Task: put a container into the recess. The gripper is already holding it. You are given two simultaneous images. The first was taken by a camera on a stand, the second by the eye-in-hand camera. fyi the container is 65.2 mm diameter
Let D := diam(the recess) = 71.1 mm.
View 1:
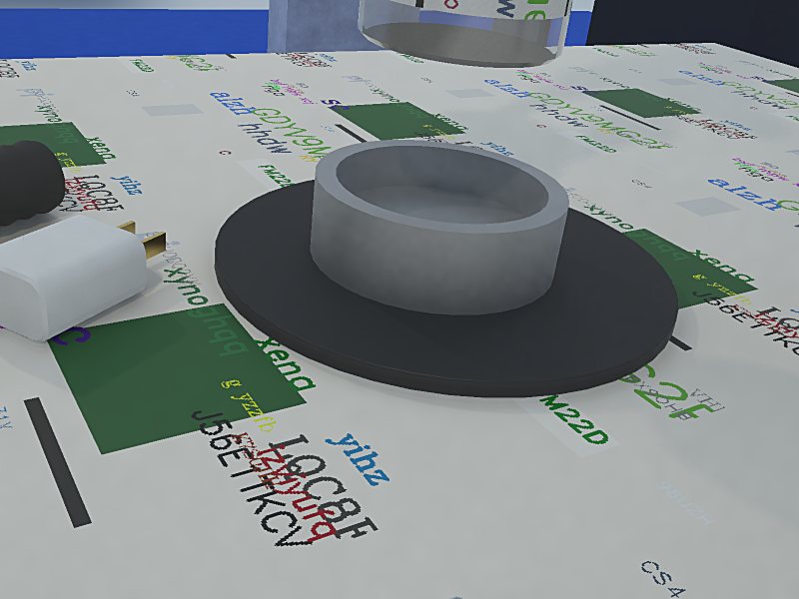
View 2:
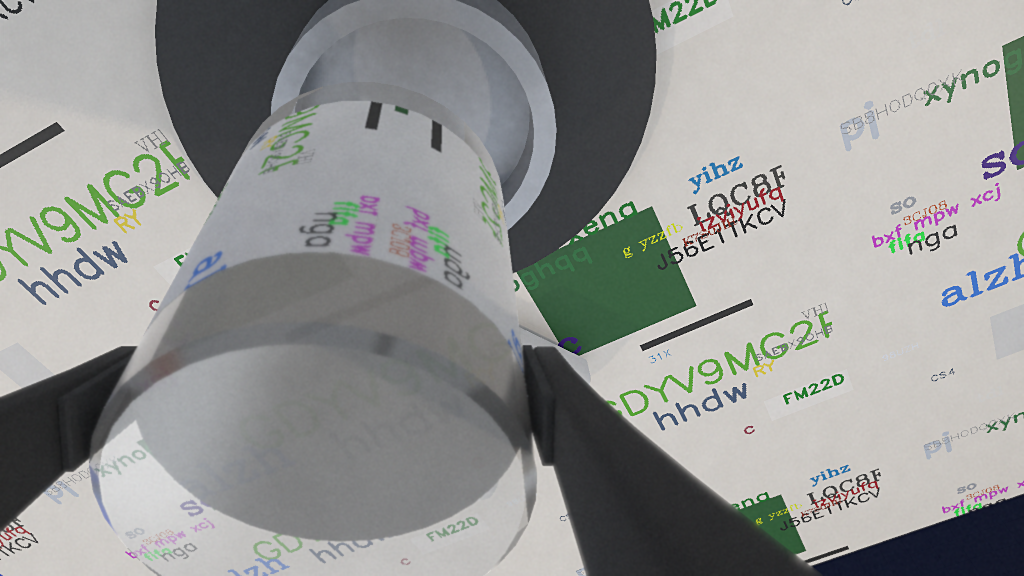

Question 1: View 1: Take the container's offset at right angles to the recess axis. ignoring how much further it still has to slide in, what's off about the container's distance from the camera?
it's too far
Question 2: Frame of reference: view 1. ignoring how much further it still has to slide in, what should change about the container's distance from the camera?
make it closer
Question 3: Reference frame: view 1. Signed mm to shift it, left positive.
-0.8 mm
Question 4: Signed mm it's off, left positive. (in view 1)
0.8 mm
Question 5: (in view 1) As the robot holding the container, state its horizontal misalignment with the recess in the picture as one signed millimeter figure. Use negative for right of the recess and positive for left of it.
+0.8 mm
